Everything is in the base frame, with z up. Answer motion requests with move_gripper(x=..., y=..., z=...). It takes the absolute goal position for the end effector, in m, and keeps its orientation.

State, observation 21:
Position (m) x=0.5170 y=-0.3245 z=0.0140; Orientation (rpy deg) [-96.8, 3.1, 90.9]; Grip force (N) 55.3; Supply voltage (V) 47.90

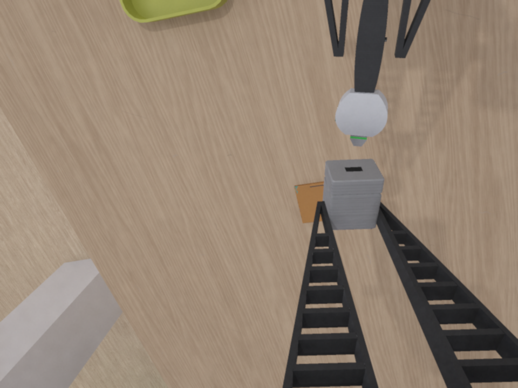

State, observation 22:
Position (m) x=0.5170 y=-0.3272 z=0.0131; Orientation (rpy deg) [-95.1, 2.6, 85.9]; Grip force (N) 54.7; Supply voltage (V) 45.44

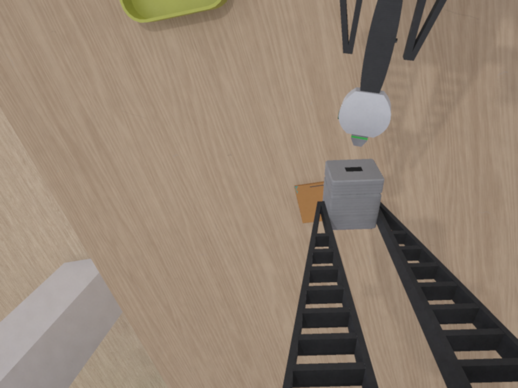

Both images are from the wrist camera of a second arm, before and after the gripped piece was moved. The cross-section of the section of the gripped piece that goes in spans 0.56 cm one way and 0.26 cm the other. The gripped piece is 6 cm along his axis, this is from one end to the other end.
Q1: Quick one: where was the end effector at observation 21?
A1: x=0.5170 y=-0.3245 z=0.0140

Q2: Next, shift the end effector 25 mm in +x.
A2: move_gripper(x=0.5420, y=-0.3272, z=0.0131)
